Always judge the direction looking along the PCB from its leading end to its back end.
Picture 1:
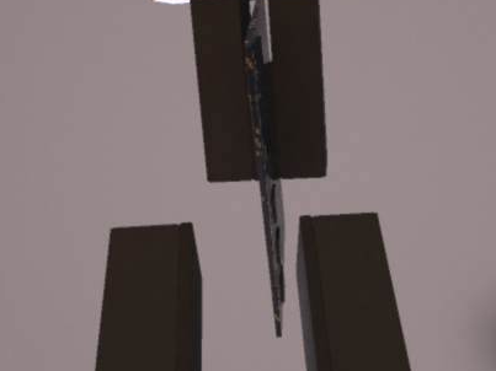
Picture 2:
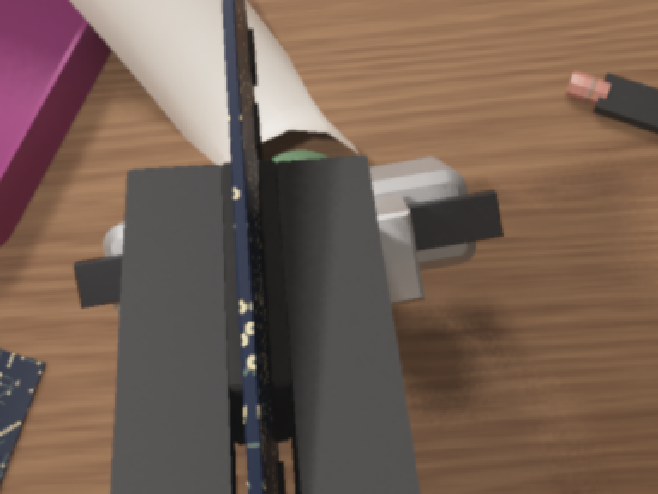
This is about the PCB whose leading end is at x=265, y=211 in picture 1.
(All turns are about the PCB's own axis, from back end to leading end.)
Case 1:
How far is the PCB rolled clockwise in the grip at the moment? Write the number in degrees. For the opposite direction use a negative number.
+1

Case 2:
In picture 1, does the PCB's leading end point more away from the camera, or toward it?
Toward
